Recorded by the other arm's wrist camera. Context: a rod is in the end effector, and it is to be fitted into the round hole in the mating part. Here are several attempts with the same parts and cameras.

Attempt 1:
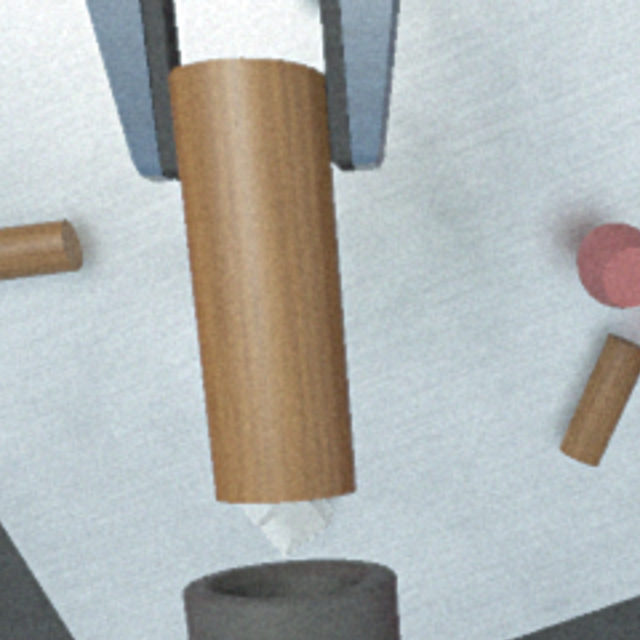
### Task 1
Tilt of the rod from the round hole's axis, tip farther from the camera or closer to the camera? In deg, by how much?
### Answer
0°
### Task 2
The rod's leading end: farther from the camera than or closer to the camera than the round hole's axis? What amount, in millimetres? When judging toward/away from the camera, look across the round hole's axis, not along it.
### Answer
Farther, 2.1 mm
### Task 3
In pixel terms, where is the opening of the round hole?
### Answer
(290, 578)

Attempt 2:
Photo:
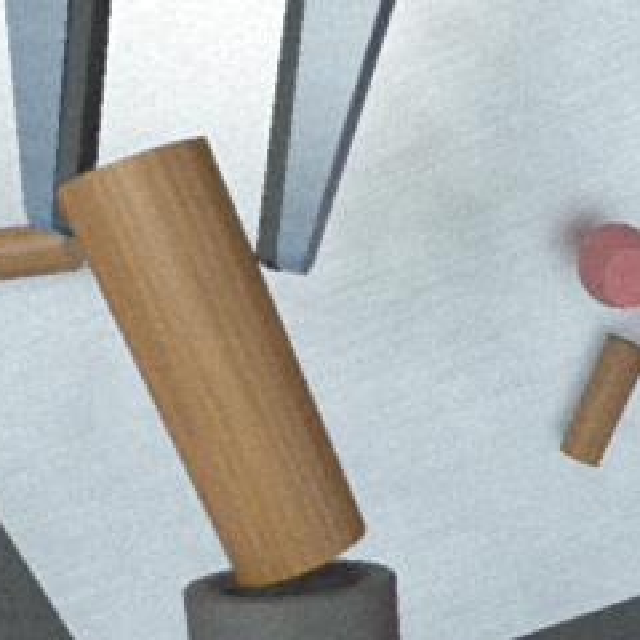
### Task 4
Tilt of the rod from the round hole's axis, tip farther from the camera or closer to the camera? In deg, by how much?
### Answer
Farther, 5°
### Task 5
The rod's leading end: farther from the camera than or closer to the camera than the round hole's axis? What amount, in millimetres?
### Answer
Farther, 1.0 mm
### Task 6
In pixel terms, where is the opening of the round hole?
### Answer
(290, 578)

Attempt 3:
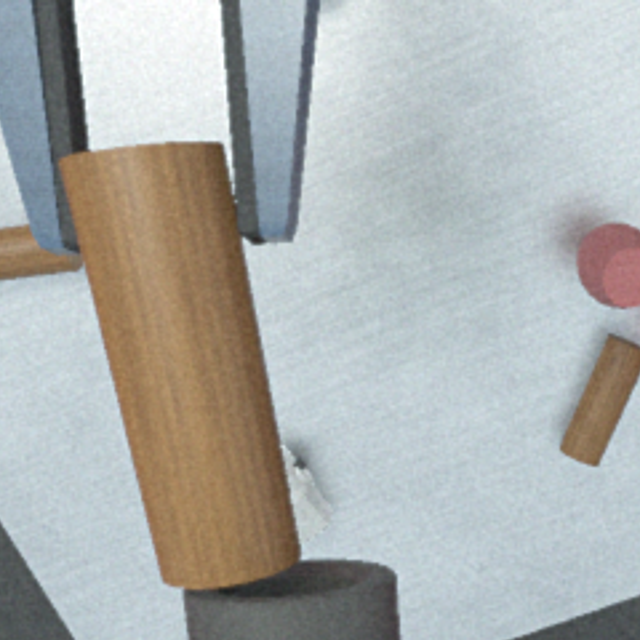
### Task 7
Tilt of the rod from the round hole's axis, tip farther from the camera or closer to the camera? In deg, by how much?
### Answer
Farther, 5°
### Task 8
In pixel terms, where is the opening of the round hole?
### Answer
(290, 578)

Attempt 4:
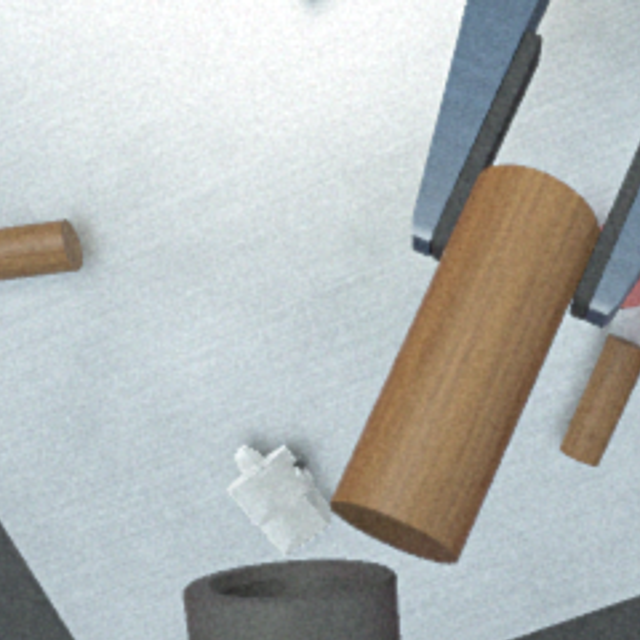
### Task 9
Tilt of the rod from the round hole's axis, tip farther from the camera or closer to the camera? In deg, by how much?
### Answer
Closer, 21°
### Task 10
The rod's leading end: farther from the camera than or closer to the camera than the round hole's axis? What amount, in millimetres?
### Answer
Closer, 1.9 mm
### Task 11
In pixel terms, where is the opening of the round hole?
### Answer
(290, 578)

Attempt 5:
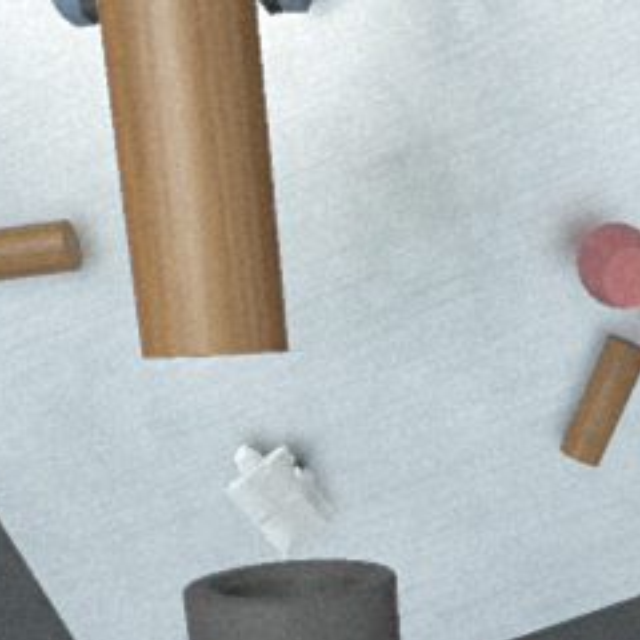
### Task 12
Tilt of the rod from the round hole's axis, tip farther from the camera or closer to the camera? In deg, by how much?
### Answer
0°
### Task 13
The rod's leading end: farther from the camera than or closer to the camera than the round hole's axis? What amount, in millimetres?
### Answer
Farther, 4.3 mm
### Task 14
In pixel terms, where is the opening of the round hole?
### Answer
(290, 578)

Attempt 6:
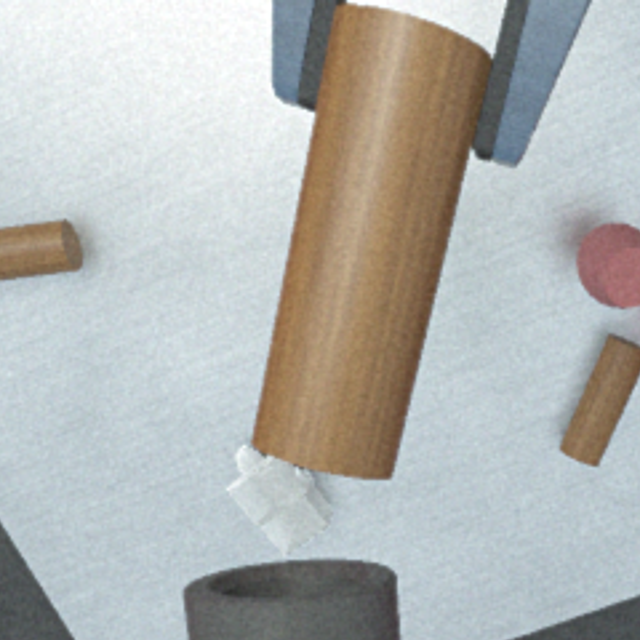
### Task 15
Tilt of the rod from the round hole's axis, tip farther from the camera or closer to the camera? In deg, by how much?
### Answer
Farther, 5°
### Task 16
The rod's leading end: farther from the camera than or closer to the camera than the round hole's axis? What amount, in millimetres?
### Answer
Closer, 1.1 mm
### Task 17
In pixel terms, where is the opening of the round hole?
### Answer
(290, 578)

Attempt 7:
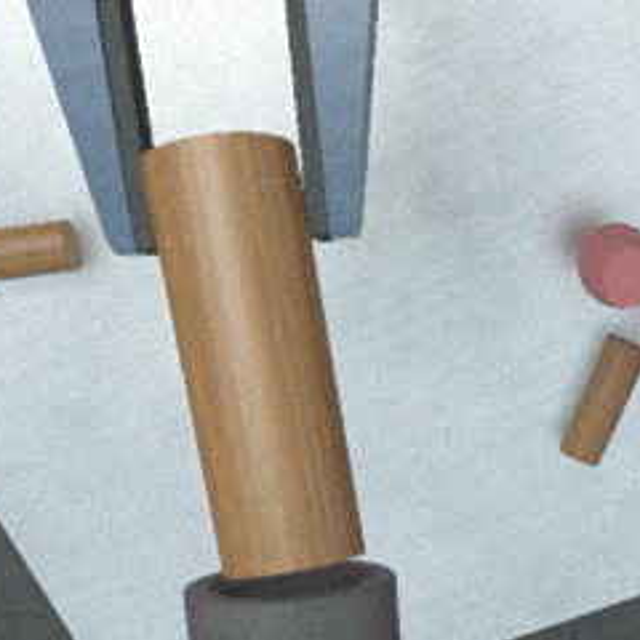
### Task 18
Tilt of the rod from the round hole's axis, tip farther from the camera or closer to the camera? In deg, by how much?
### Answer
Closer, 5°
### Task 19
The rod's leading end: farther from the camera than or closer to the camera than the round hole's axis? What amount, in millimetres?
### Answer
Closer, 2.9 mm
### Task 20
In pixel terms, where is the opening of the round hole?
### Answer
(290, 578)

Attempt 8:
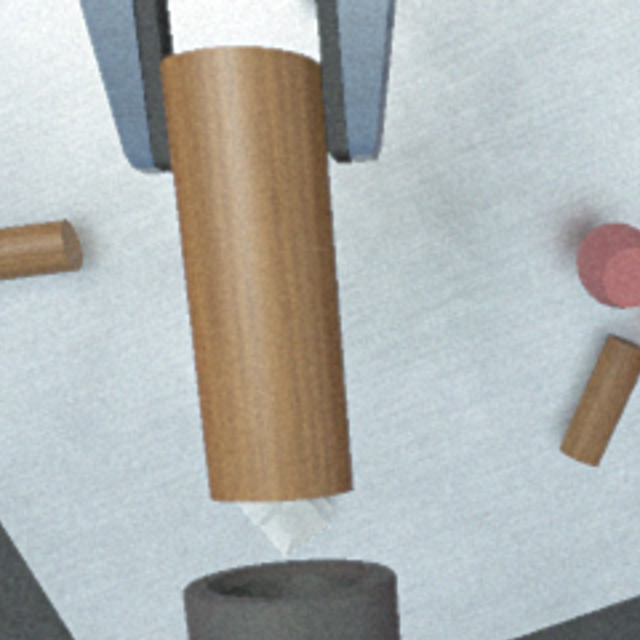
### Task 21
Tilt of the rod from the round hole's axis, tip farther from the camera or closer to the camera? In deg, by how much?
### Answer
0°
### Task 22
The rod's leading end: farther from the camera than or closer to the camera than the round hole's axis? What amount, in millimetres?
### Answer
0.0 mm
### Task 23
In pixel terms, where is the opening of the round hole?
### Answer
(290, 578)
